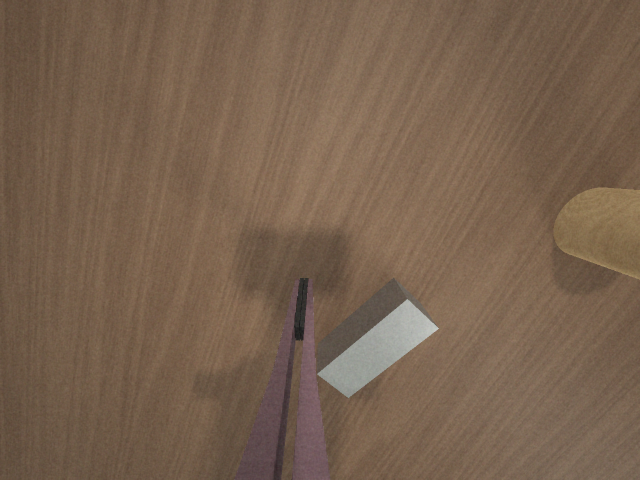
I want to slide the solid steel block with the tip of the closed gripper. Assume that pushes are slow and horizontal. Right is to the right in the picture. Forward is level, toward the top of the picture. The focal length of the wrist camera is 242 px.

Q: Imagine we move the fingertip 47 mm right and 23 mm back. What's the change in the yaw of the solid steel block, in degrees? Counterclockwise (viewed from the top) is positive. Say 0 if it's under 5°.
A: -28
